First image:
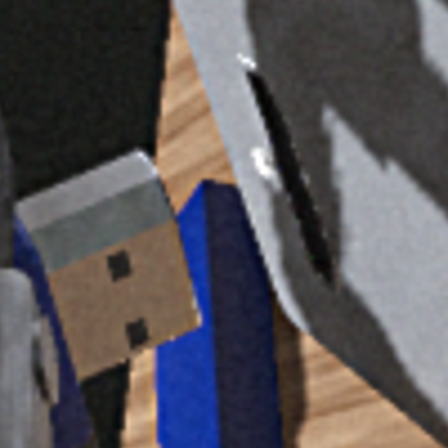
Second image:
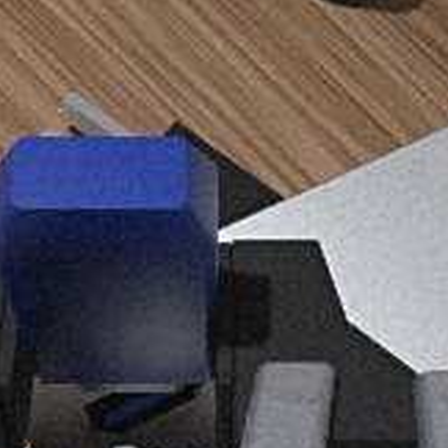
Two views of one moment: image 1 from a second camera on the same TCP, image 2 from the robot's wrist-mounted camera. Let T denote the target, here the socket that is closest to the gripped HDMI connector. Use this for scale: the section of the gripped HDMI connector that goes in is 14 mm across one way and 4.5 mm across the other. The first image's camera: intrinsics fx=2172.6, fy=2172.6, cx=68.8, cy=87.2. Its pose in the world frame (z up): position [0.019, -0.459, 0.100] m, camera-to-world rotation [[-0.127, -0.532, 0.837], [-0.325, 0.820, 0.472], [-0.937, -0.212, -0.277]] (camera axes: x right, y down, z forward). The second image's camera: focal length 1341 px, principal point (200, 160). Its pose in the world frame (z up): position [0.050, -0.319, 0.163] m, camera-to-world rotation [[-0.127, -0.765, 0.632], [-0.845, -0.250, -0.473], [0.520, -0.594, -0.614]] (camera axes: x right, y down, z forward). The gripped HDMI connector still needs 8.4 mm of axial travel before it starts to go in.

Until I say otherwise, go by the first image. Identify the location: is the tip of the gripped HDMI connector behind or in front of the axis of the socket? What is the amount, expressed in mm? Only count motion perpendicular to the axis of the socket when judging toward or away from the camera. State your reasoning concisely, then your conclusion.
The first image: tip at (176, 249), socket at (293, 179)
The second image: tip at (130, 373), socket at (149, 397)
Let g be the gap along the axis, d the offset away from the first image's camera, and s the offset downward in the first image
s ≈ 1.1 mm
In the first image it looks 8.5 mm out along the axis: 0.97 g + 0.23 d = 8.5
In the second image it looks 2.8 mm out along the axis: 0.29 g + 0.75 d - 0.6 s = 2.8
Solving: g = 8.4 mm, d = 1.3 mm
Final answer: behind, 1.3 mm
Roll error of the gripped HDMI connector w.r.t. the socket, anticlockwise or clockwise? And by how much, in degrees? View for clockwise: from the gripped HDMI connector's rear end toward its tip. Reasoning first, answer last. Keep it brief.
Across its tip, its midline runs from (162, 228) to (191, 272)
Matched to the socket, that would run from (166, 241) to (187, 259)
So it's rolled about 26° clockwise
Final answer: clockwise, 26°
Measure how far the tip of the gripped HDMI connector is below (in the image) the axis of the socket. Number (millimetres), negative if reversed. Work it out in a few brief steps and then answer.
Tip at (176, 249), socket at (293, 179)
Gap along the axis ≈ 8.4 mm
Pushed straight in, it lands at (296, 197)
Its miss has a component of 17.7 px toward the bottom of the picture
Scale that way ≈ 15.96 px/mm
Offset = 17.7 / 15.96 = 1.1 mm
Final answer: 1.1
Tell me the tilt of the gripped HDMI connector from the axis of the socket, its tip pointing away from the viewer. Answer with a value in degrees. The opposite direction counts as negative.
0
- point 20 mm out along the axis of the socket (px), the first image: (1, 306)
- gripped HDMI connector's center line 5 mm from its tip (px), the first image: (103, 281)
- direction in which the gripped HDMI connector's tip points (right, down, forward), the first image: [0.91, -0.38, 0.16]
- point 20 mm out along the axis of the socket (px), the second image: (142, 340)
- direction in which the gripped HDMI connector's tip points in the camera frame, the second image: [0.00, 0.45, 0.89]
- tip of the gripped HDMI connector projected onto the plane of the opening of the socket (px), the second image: (133, 396)
